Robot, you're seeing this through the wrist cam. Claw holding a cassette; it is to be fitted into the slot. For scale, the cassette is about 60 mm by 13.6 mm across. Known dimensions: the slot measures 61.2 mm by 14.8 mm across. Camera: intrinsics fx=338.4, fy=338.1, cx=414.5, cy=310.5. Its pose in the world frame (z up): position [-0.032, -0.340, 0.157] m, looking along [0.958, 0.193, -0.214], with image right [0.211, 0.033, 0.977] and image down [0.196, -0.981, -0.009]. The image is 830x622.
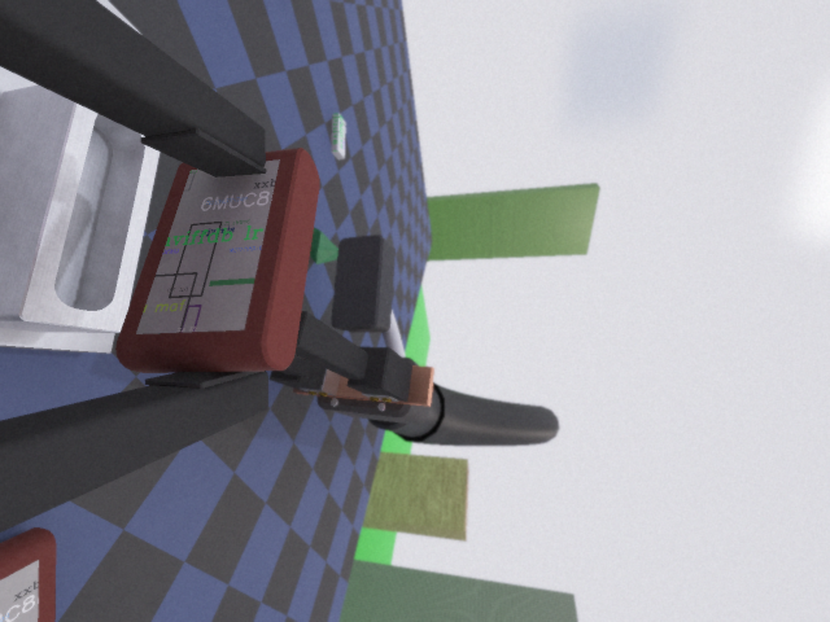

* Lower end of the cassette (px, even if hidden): (170, 259)
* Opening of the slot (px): (105, 209)
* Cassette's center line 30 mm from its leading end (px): (275, 251)
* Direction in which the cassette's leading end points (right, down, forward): [-0.99, 0.04, 0.15]
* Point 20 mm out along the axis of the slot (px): (159, 204)
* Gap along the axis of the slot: 29 mm
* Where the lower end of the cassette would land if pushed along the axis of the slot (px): (85, 263)
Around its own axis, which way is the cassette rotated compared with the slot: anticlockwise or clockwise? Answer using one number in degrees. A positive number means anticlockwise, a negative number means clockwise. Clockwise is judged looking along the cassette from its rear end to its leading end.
-10
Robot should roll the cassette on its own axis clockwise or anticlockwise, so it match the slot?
anticlockwise
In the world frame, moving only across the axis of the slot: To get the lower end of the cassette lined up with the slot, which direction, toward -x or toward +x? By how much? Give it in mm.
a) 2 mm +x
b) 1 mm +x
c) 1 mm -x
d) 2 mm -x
a
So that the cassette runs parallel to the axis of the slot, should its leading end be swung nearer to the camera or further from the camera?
Further
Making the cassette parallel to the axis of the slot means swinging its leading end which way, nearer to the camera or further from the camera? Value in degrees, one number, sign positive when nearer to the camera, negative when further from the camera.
-4
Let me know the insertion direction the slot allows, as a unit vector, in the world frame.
[0.00, 0.00, -1.00]
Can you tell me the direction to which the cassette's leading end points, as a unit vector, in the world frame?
[-0.06, -0.05, -1.00]
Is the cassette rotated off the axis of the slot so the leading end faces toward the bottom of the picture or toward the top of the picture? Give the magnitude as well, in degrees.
Down, 1°
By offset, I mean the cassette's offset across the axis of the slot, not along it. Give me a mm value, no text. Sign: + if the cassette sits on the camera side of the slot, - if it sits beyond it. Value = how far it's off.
10
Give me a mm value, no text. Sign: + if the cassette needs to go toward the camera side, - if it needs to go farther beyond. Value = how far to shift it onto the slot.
-10
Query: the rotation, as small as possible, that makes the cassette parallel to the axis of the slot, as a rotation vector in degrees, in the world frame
[3, -3, 0]
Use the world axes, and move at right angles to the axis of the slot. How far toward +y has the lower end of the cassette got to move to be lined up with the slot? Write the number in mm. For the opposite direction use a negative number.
18
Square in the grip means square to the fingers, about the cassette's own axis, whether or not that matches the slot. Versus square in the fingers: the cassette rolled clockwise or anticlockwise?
Clockwise
